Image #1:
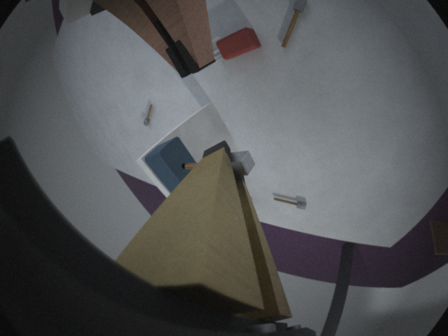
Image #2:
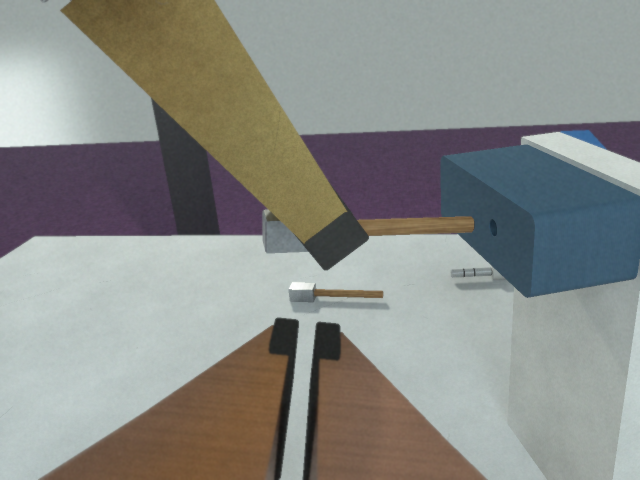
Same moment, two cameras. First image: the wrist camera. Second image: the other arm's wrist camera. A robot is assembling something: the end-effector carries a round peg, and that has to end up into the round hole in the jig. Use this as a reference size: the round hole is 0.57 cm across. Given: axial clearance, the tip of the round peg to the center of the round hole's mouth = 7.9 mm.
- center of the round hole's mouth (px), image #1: (184, 166)
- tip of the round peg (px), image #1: (187, 166)
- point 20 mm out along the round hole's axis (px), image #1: (197, 163)
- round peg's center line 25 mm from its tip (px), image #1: (203, 165)
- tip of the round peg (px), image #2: (471, 224)
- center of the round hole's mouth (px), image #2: (493, 228)
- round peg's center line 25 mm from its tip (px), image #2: (398, 226)
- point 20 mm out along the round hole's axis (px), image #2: (435, 236)
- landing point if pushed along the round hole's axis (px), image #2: (493, 220)
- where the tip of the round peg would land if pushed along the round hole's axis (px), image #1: (182, 167)
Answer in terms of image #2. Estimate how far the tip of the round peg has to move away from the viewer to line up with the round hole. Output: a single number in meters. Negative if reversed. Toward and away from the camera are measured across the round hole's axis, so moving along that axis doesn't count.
0.0016
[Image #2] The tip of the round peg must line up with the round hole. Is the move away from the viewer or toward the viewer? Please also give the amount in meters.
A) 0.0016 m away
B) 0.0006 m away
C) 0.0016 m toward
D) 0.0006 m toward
A
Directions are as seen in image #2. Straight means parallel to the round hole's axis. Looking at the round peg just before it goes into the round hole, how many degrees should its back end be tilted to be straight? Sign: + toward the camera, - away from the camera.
-3°
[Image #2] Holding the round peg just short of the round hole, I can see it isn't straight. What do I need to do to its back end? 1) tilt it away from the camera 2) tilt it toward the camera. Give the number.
1
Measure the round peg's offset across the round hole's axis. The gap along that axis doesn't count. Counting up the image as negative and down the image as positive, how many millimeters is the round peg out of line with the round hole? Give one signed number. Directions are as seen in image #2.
-2.3 mm
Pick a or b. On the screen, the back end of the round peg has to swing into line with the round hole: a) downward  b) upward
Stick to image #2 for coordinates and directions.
a
